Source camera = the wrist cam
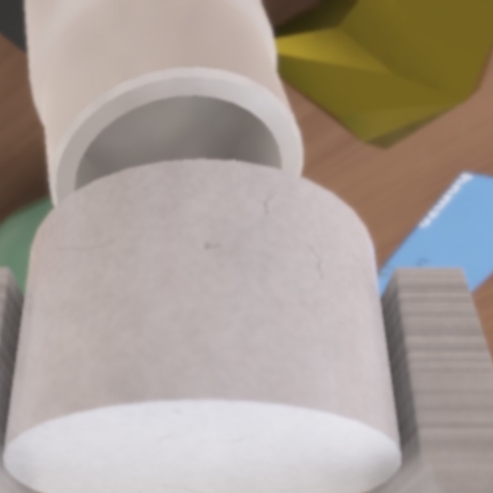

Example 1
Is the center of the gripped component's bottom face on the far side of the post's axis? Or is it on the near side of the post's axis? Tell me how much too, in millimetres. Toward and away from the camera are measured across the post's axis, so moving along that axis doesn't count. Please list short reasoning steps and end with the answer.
Leading end at (202, 278), post at (180, 188)
Gap along the axis ≈ 17.3 mm
Pushed straight on, it lands at (179, 178)
Its miss has a component of 9.5 px to the near side
Scale that way ≈ 5.62 px/mm
Offset = 9.5 / 5.62 = 1.7 mm
So: 1.7 mm to the near side

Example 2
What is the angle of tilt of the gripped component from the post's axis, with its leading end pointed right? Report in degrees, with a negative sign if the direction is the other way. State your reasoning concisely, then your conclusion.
Leading end at (202, 278)
20 mm back along its center line: (202, 435)
If it were straight, that would be at (236, 425)
The difference has a component of 35.6 px left
At about 9.41 px/mm, that's 35.6 / 9.41 = 3.8 mm
Its tail end leans asin(3.8 / 20) = 11° that way, so its leading end points right
So: 11

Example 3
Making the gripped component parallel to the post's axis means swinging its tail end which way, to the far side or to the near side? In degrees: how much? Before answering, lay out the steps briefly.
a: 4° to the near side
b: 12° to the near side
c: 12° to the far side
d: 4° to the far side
If it were straight, the gripped component would be seen about 52° from end-on
It's seen about 56° from end-on
Its tail end leans 56 - 52 = 4° to the far side, so its leading end points to the near side
So: a

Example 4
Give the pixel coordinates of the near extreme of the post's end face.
(155, 81)

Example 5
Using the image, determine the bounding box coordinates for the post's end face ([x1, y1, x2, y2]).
[55, 77, 298, 269]

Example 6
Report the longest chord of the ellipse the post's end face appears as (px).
246

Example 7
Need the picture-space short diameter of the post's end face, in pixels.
187

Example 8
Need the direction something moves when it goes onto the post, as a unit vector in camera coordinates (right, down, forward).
[-0.18, -0.85, 0.50]

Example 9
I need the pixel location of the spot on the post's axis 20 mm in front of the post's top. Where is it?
(206, 304)

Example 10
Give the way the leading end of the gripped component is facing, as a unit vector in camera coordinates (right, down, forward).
[0.00, -0.91, 0.42]

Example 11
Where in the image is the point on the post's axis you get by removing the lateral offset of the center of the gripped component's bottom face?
(202, 287)
